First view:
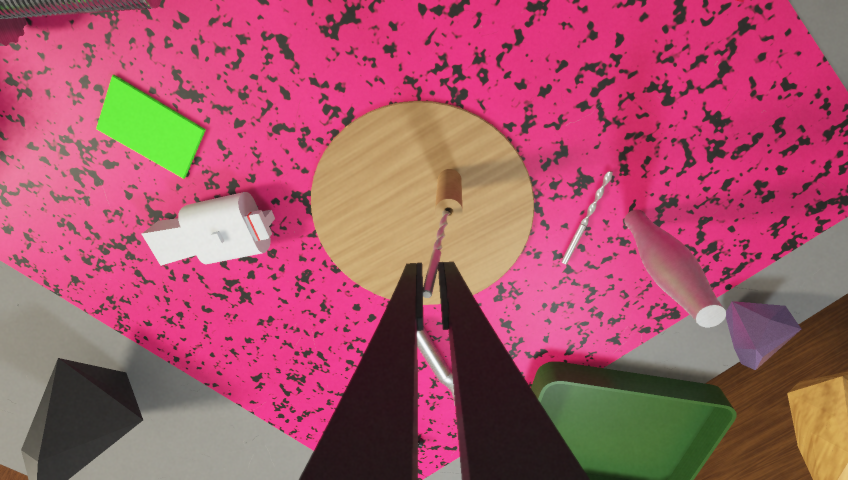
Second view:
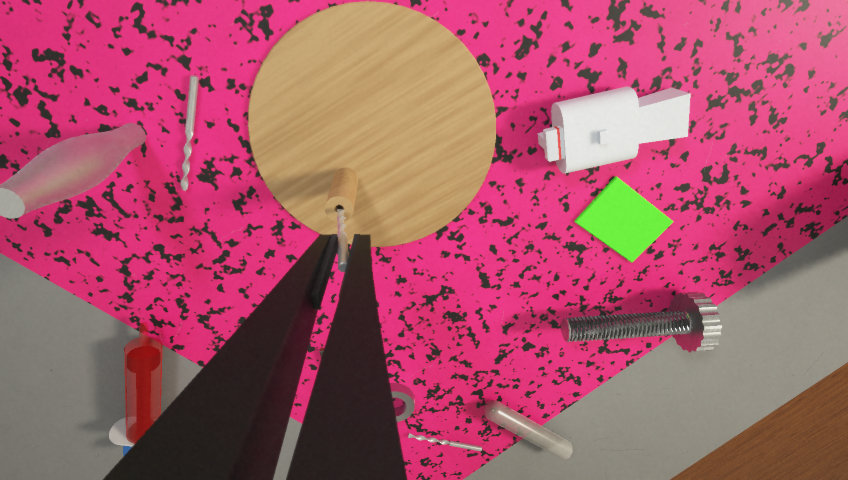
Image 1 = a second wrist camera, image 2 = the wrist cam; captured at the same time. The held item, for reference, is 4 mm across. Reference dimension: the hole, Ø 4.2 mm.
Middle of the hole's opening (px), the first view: (448, 211)
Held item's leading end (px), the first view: (446, 212)
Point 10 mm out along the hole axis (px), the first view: (448, 220)
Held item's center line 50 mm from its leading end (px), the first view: (431, 275)
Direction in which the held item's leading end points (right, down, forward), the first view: [0.16, -0.55, 0.82]
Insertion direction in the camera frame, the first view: [0.06, -0.48, 0.88]
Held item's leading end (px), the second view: (341, 210)
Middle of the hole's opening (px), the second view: (339, 209)
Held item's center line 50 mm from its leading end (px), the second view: (343, 254)
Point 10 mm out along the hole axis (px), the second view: (337, 218)
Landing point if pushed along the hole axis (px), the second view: (341, 209)
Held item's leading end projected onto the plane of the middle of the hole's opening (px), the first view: (446, 211)

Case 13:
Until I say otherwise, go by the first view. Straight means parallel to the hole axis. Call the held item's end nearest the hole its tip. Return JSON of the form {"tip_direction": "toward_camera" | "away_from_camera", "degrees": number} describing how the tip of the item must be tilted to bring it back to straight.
{"tip_direction": "away_from_camera", "degrees": 5}

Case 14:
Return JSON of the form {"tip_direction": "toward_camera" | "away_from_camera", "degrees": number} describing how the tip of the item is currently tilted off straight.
{"tip_direction": "toward_camera", "degrees": 5}

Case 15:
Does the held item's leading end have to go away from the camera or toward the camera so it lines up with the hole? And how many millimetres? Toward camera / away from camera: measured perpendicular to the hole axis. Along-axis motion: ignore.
Away, 0.1 mm

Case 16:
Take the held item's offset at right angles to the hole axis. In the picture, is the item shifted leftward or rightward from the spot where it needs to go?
It's shifted leftward.

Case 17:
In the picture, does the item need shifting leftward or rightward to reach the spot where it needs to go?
It needs shifting rightward.

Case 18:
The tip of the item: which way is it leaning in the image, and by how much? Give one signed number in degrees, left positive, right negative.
-6°

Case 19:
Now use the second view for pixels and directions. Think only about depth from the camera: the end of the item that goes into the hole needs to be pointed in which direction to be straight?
Toward the camera

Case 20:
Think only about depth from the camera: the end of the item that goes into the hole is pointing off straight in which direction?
Away from the camera
